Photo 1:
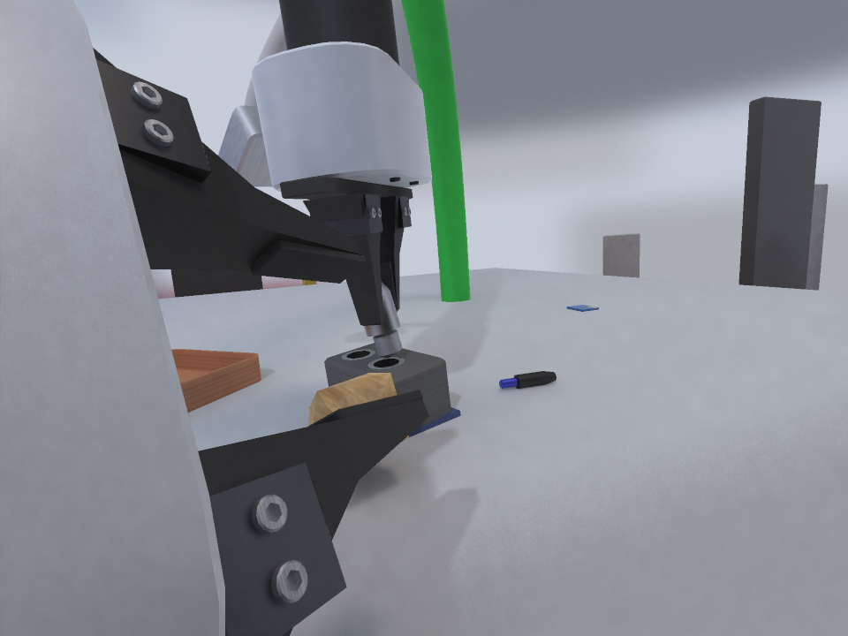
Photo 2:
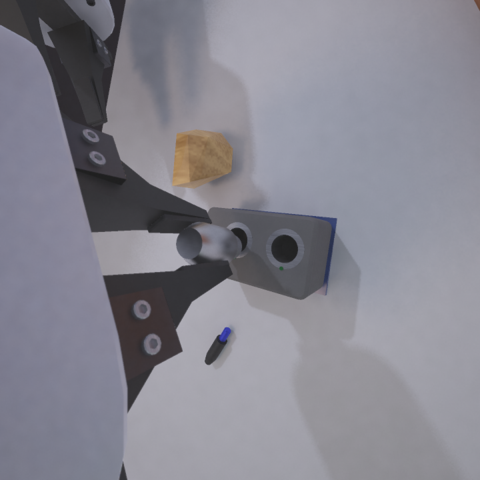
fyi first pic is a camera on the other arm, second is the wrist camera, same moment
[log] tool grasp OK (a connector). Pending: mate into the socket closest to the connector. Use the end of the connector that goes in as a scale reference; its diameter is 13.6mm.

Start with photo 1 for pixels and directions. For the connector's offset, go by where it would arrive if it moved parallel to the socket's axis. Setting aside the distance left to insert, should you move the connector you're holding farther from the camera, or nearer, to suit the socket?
Nearer
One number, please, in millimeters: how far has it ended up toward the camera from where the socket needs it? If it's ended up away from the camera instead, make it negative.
-1.9 mm
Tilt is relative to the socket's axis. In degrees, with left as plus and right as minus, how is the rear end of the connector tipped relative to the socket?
+9°
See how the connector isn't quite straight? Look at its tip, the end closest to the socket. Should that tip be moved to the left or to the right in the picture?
Left
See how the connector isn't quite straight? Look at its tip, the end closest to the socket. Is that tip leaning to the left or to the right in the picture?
Right
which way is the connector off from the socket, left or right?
right
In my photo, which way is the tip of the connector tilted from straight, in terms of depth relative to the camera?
Toward the camera
